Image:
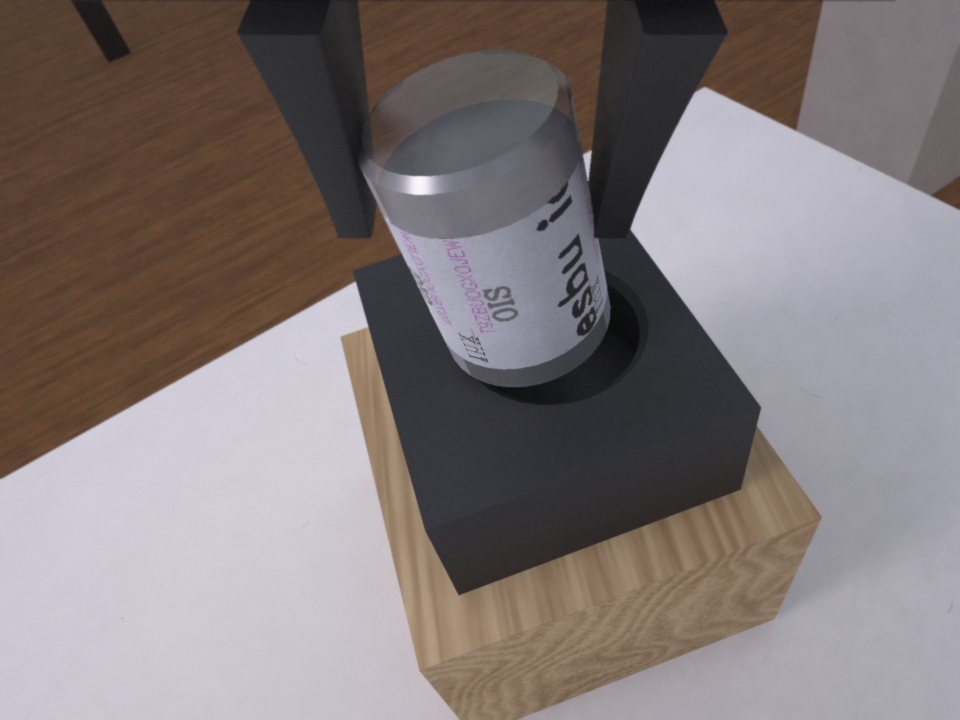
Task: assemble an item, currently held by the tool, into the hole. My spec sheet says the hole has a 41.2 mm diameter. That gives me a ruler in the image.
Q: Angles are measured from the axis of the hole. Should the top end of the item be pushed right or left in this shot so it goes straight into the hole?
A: Right.
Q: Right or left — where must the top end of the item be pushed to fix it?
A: It must be pushed to the right.
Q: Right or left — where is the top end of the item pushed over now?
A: It is pushed over to the left.
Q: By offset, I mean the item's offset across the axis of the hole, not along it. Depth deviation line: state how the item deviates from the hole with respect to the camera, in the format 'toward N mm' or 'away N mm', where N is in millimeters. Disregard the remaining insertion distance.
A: away 0.9 mm
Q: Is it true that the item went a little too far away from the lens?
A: Yes
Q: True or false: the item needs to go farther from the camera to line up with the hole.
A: False
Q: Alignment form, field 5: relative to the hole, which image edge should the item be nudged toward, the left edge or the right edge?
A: Right edge
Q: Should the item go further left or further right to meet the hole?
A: right
